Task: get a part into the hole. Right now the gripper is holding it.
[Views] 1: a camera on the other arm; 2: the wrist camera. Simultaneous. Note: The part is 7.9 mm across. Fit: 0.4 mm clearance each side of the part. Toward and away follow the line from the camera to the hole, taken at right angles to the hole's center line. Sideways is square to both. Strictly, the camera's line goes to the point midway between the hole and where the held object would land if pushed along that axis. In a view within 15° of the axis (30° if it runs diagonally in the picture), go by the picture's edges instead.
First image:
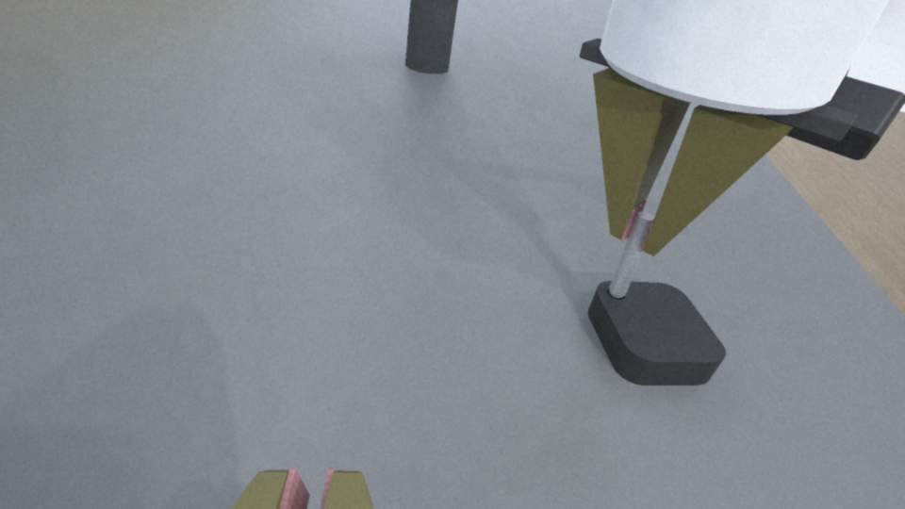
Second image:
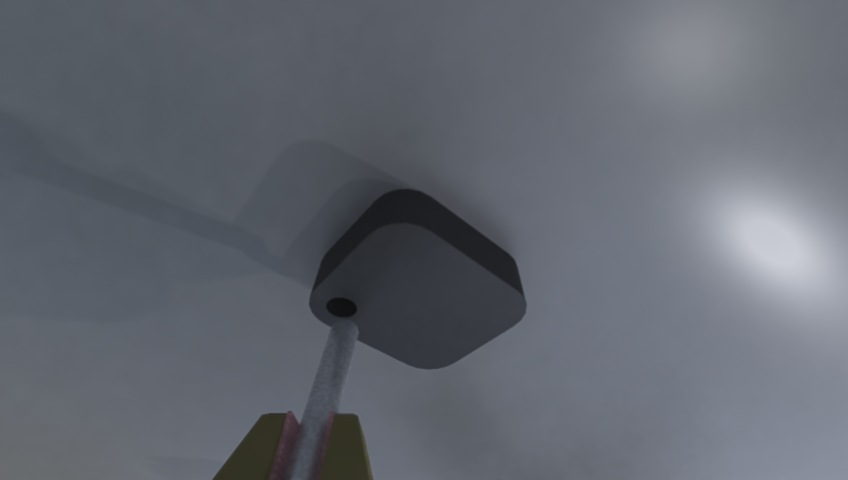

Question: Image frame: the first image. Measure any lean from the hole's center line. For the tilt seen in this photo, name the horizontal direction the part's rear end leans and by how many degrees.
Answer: Left, 2°
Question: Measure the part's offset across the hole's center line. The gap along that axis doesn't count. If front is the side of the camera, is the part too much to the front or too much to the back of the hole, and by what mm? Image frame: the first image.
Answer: Too much to the front, 4.6 mm.
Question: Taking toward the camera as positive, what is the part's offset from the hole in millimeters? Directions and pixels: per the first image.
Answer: 4.6 mm
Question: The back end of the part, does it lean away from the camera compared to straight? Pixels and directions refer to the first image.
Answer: Yes
